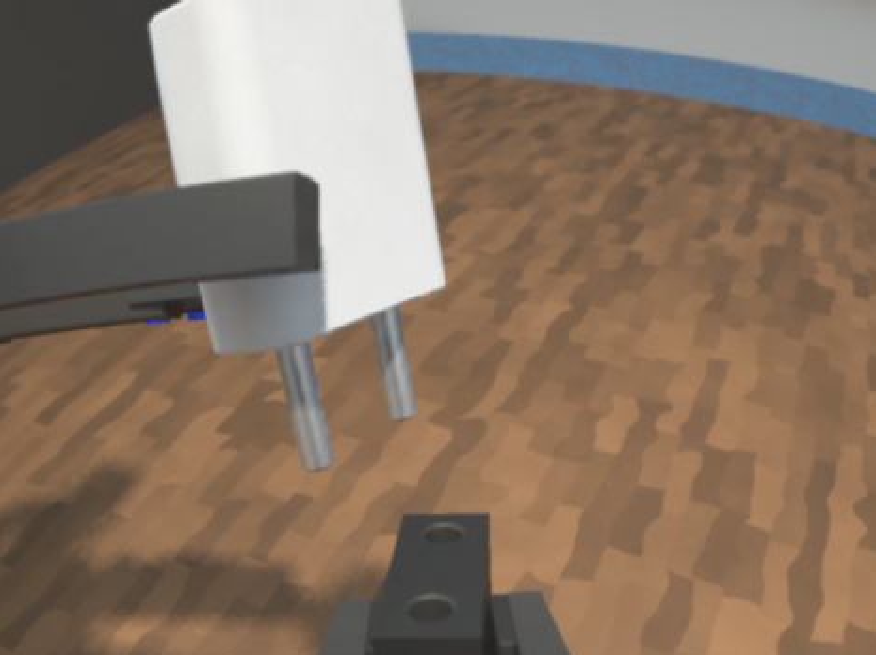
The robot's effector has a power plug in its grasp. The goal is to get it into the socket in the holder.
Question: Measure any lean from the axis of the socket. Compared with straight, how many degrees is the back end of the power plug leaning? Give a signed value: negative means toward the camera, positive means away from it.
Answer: +2.7°

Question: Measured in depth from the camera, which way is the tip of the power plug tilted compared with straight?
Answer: Toward the camera

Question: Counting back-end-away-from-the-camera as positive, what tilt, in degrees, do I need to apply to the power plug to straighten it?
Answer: -2.7 degrees

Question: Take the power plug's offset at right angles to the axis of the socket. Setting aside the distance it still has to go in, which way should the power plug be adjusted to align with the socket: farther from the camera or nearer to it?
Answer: Nearer

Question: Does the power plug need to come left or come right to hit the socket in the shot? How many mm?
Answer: Right, 8.4 mm

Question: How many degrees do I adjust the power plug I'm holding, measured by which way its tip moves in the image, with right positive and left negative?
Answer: -6.8°
